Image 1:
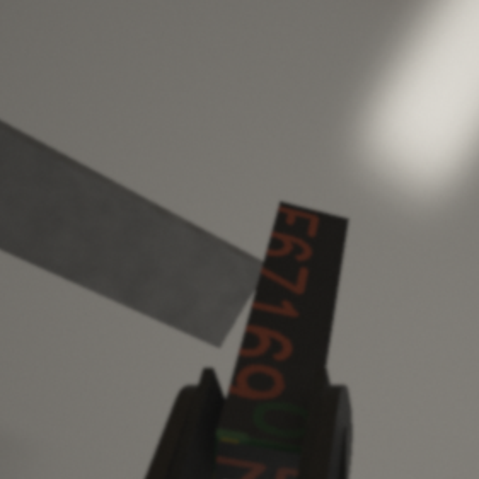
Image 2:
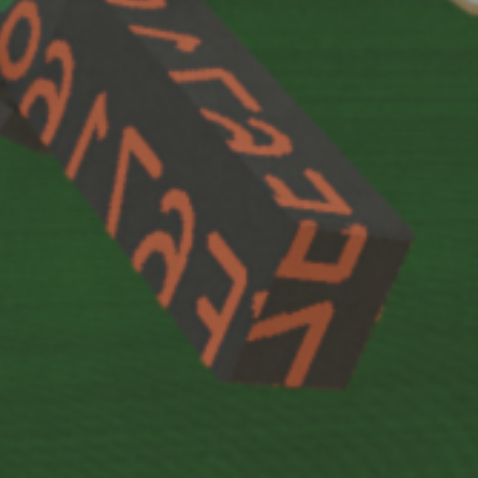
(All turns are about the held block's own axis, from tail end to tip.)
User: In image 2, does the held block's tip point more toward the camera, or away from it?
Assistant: Toward
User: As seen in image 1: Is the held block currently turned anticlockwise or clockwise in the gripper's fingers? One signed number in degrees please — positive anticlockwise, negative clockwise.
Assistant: -17
